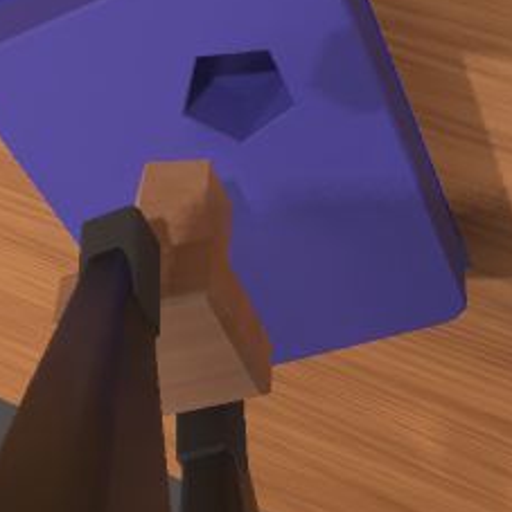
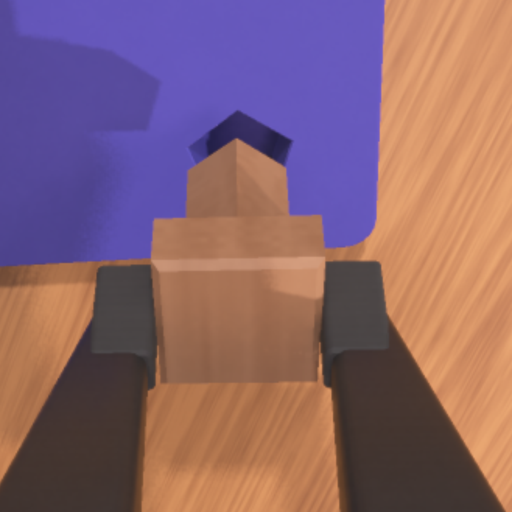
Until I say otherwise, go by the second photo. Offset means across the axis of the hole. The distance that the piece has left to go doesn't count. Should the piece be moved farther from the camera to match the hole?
Yes
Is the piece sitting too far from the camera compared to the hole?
No
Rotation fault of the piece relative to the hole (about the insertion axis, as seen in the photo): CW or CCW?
CW
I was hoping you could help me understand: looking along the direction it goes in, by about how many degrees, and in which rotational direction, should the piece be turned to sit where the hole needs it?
3° counterclockwise
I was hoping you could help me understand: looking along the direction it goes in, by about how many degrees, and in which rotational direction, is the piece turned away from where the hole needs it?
3° clockwise
